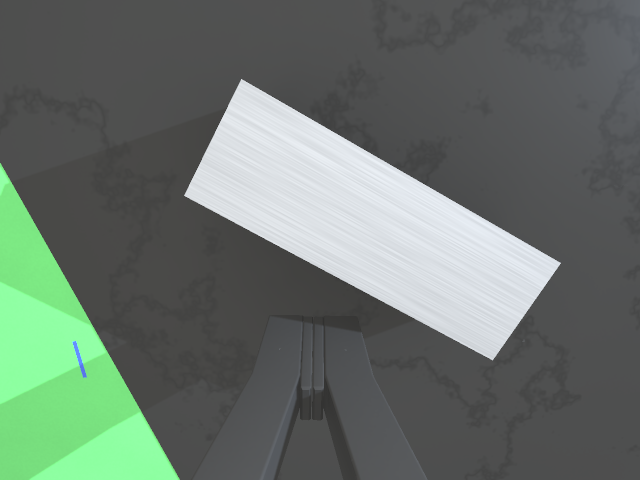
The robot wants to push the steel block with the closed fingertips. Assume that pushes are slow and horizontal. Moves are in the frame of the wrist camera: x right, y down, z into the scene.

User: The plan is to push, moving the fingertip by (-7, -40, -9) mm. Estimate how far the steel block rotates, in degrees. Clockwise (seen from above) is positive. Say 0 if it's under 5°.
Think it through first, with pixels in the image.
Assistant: The push goes from (313, 331) to (281, 167).
In the image, it goes mostly up.
The center of mass is at (367, 216).
The push's line passes left of the center of mass.
Pushing up, left of the center of mass, turns it clockwise.
Answer: 26

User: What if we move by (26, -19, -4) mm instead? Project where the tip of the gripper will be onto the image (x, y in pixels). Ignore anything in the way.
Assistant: (420, 257)

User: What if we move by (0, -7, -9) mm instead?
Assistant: (312, 308)

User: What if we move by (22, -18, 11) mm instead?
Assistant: (394, 257)
